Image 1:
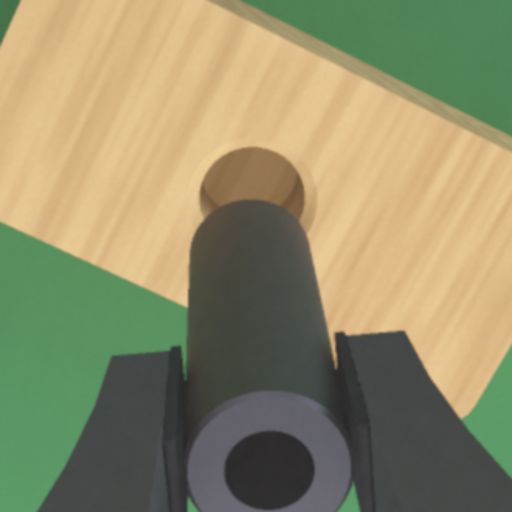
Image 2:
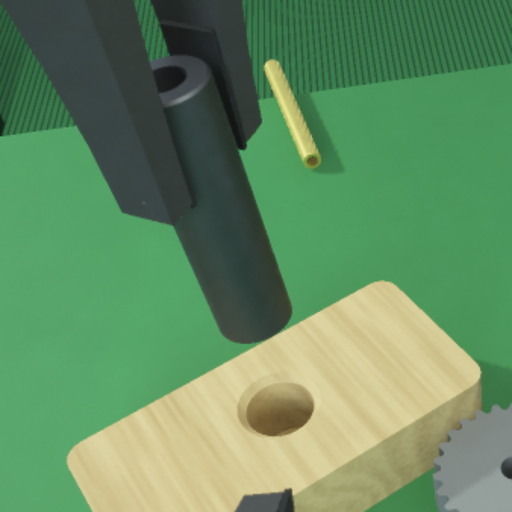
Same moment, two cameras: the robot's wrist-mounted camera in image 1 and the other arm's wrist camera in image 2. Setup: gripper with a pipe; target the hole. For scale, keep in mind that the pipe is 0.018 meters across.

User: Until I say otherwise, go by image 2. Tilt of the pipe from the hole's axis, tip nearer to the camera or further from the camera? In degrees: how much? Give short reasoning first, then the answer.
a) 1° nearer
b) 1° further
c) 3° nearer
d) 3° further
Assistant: If it were straight, the pipe would be seen about 46° from end-on
It's seen about 49° from end-on
Its tail end leans 49 - 46 = 3° further from the camera, so its tip points nearer to the camera
So: c

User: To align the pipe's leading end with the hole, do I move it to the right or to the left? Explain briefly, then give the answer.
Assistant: Tip at (255, 315), hole at (278, 404)
Gap along the axis ≈ 32.7 mm
Pushed straight in, it lands at (283, 401)
Its miss has a component of 5.2 px to the right
Scale that way ≈ 3.8 px/mm
Offset = 5.2 / 3.8 = 1.4 mm
So: left

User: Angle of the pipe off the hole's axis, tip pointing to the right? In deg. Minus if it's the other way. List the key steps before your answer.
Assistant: Tip at (255, 315)
50 mm back along its center line: (183, 133)
If it were straight, that would be at (195, 135)
The difference has a component of 11.3 px to the left
At about 5.24 px/mm, that's 11.3 / 5.24 = 2.2 mm
Its tail end leans asin(2.2 / 50) = 3° that way, so its tip points to the right
So: 3

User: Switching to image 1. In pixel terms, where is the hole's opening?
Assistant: (252, 201)

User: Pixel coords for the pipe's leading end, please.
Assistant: (250, 256)

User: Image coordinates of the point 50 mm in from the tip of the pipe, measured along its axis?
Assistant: (264, 418)

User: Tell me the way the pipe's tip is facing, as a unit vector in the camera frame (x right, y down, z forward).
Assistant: [-0.03, -0.34, 0.94]

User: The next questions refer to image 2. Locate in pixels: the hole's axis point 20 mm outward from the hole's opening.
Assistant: (261, 354)

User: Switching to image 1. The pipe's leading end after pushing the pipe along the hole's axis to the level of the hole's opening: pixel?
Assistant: (245, 198)
